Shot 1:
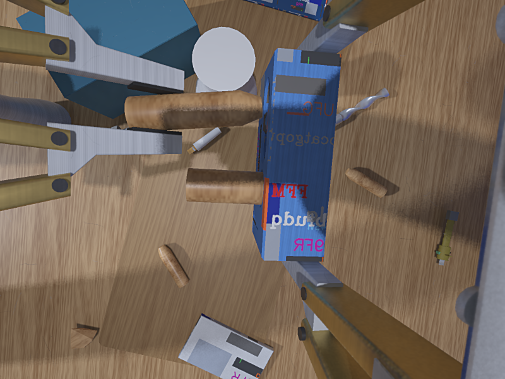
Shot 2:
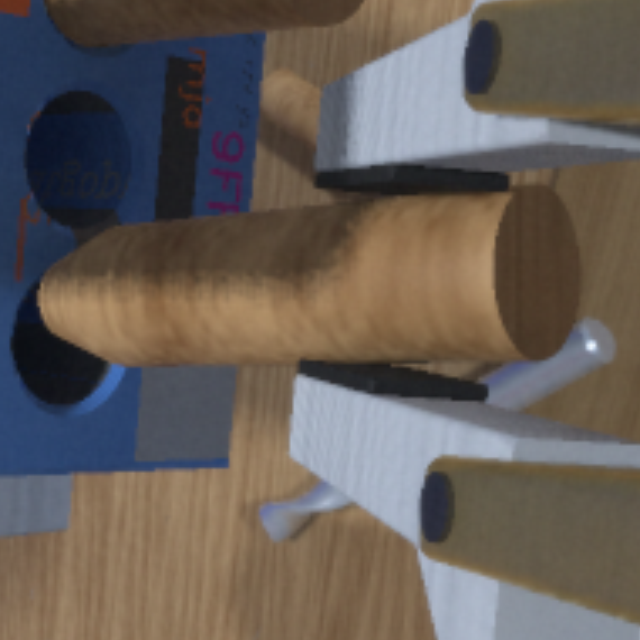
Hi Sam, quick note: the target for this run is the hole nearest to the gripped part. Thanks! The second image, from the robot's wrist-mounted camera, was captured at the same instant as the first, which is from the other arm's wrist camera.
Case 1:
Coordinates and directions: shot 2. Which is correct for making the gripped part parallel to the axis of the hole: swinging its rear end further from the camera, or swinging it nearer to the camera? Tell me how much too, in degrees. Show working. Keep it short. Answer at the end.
Tip at [67, 299]
50 mm back along its center line: [497, 274]
If it were straight, that would be at [459, 342]
The difference has a component of 33.6 px further from the camera
At about 7.49 px/mm, that's 33.6 / 7.49 = 4.5 mm
Its rear end leans asin(4.5 / 50) = 5° that way, so its tip points nearer to the camera
Answer: Nearer, 5°
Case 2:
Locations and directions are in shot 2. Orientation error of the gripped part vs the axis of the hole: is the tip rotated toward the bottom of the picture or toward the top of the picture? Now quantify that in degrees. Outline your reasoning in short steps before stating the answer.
Tip at [67, 299]
50 mm back along its center line: [497, 274]
If it were straight, that would be at [459, 342]
The difference has a component of 73.9 px toward the top of the picture
At about 12.39 px/mm, that's 73.9 / 12.39 = 6.0 mm
Its rear end leans asin(6.0 / 50) = 7° that way, so its tip points toward the bottom of the picture
Answer: Down, 7°
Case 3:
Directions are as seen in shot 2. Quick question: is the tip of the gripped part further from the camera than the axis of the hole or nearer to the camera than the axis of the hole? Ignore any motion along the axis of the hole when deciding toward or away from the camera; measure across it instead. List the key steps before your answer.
Shot 2: tip at [67, 299], hole at [72, 339]
Shot 1: tip at [261, 107], hole at [266, 98]
Let g be the gap along the axis, d the offset away from shot 2's camera, and s the offset downward in shot 2
s ≈ -4.2 mm
In shot 2 it looks -1.2 mm out along the axis: 0.64 g + 0.77 d + 0.02 s = -1.2
In shot 1 it looks 1.7 mm out along the axis: 0.99 g + 0.13 d + 0.02 s = 1.7
Solving: g = 2.2 mm, d = -3.3 mm
Answer: Nearer
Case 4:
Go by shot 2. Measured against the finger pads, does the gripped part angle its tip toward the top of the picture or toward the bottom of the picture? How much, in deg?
Down, 7°
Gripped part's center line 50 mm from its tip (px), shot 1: [141, 114]
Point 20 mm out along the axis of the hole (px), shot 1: [218, 94]
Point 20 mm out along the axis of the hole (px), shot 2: [202, 358]
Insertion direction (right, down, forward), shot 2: [-0.63, -0.12, 0.77]
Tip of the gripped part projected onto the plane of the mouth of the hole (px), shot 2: [54, 298]
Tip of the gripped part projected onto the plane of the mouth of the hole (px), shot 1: [266, 107]
